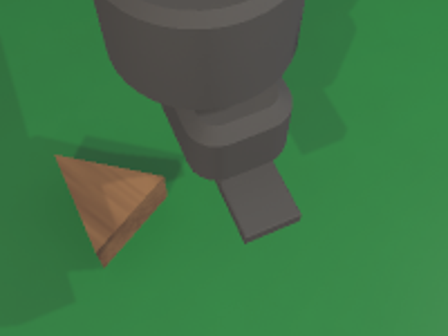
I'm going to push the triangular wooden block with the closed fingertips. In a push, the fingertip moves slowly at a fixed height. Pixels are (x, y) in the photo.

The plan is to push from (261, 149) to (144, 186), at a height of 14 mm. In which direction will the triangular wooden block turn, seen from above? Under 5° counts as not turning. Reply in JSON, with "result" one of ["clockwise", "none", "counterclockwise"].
{"result": "none"}
